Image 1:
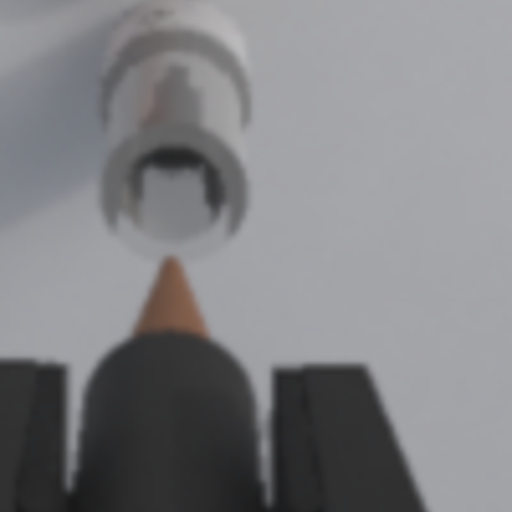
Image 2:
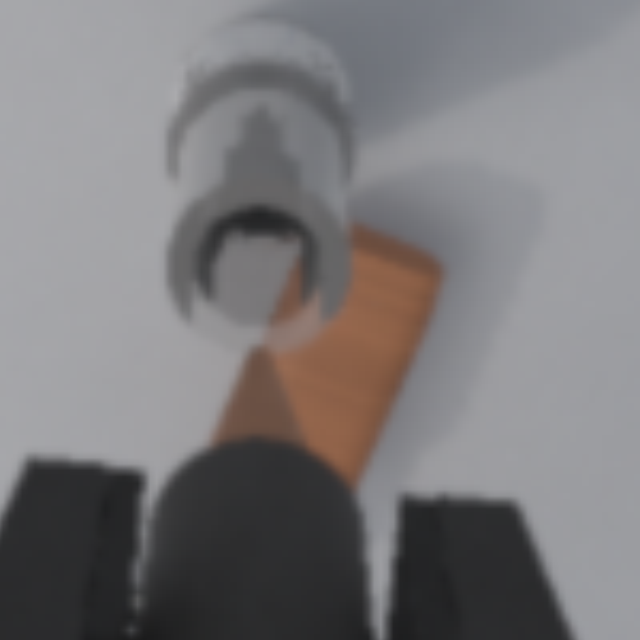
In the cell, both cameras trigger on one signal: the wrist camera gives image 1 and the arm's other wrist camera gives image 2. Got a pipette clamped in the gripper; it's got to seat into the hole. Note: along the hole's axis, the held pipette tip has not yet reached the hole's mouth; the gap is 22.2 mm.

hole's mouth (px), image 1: (174, 194)
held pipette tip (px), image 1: (171, 266)
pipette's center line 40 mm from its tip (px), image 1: (168, 457)
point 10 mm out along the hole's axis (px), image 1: (173, 224)
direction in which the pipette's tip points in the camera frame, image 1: [0.00, -0.19, 0.98]
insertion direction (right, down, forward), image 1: [0.00, -0.19, 0.98]
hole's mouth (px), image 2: (258, 266)
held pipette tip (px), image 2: (259, 358)
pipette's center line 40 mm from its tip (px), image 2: (255, 596)
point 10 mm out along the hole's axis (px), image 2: (258, 305)
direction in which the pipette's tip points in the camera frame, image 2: [0.00, -0.19, 0.98]
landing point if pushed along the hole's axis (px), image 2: (260, 267)
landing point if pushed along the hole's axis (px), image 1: (172, 193)
